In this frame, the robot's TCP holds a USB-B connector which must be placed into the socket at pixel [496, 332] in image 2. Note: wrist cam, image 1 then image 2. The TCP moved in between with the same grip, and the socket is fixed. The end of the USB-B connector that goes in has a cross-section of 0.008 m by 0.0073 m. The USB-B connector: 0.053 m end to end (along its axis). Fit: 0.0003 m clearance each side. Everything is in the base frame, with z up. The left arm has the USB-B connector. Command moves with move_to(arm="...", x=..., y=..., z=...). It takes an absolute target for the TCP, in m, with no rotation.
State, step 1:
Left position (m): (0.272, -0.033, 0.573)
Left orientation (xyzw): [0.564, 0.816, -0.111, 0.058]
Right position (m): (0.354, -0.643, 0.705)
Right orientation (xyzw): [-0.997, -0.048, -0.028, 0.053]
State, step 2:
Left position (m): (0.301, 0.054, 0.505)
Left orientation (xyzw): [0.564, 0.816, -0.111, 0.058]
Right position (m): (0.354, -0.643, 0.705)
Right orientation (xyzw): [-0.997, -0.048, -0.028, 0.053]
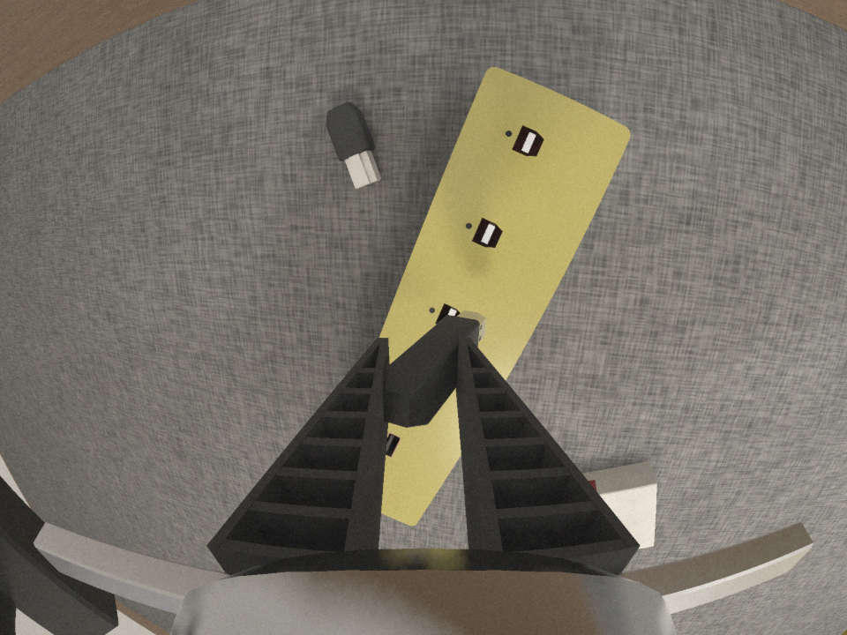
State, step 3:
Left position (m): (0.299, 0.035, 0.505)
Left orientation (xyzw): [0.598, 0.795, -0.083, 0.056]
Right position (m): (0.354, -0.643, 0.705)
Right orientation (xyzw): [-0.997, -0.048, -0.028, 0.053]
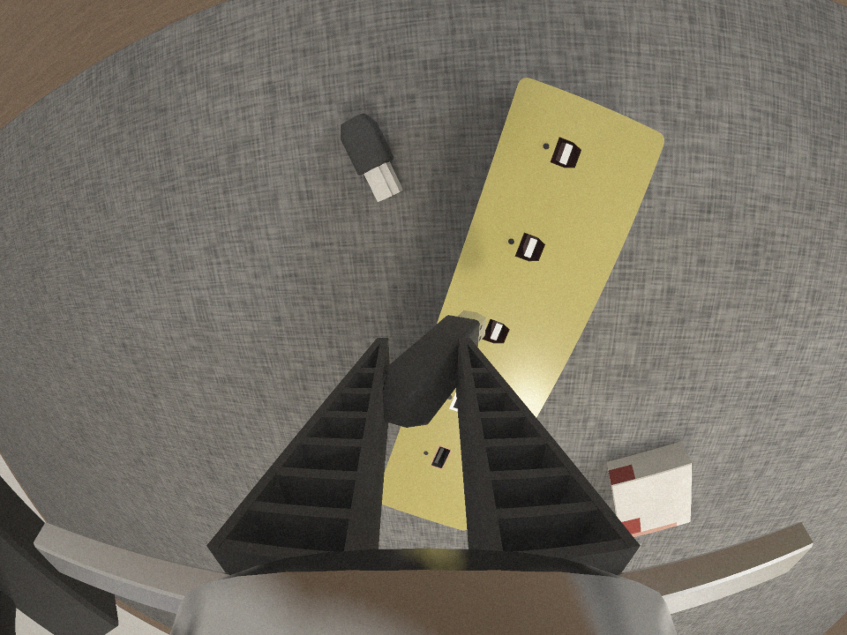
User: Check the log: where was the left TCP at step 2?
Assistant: (0.301, 0.054, 0.505)
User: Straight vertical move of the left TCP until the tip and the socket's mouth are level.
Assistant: move_to(arm="left", x=0.299, y=0.035, z=0.488)
